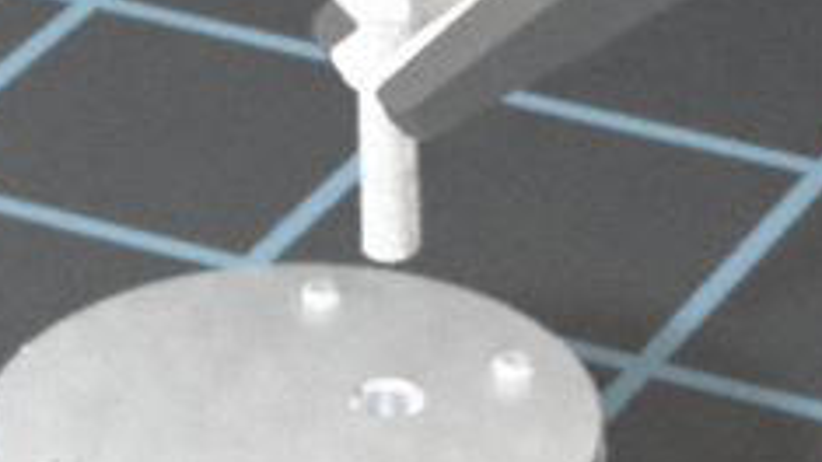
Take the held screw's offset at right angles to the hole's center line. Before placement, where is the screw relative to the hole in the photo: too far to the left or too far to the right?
It's too far to the right.
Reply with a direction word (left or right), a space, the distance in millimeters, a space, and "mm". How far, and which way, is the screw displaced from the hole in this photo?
right 1 mm
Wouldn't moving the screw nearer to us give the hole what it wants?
Yes
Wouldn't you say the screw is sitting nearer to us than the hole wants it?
No
